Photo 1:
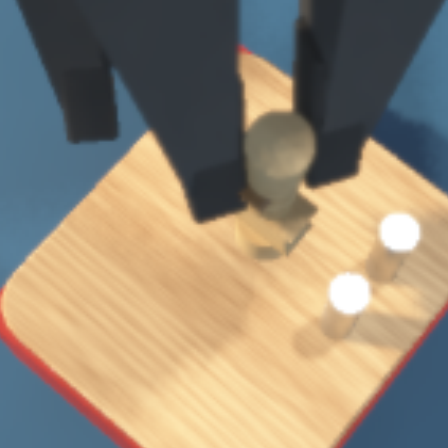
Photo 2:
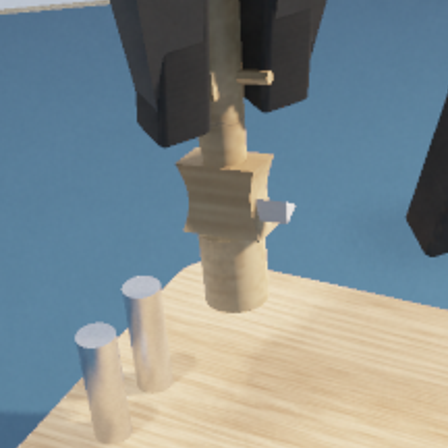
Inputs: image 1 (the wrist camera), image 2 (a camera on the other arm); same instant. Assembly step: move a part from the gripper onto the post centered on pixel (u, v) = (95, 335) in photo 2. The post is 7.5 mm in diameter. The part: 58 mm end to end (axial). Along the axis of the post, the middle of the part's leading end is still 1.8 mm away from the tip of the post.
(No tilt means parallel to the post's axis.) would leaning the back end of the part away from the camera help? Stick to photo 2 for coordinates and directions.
no

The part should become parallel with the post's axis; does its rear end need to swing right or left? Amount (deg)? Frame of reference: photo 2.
0 deg

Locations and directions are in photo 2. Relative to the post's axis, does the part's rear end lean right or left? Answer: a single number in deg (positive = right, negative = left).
0

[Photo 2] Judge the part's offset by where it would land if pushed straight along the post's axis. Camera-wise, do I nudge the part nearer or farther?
nearer

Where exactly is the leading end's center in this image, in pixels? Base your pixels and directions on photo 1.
(265, 231)

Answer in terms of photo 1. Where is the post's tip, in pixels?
(399, 231)

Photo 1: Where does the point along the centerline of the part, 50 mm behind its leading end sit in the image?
(277, 160)

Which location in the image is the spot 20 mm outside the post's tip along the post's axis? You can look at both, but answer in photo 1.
(418, 195)

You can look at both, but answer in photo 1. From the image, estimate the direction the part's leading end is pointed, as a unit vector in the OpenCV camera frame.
[-0.04, 0.23, 0.97]

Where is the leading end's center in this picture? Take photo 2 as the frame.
(237, 298)

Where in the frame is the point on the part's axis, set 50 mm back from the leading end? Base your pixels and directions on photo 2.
(210, 21)

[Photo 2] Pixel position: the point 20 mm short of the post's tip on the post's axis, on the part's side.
(77, 242)

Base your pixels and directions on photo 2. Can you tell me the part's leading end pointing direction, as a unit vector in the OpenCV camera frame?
[0.11, 0.85, 0.51]

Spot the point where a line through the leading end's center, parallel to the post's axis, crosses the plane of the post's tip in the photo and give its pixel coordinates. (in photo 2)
(238, 305)

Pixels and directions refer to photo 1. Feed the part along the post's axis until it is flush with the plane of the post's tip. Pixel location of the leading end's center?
(264, 234)

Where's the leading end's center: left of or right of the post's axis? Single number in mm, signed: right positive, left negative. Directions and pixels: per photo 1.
-25.0
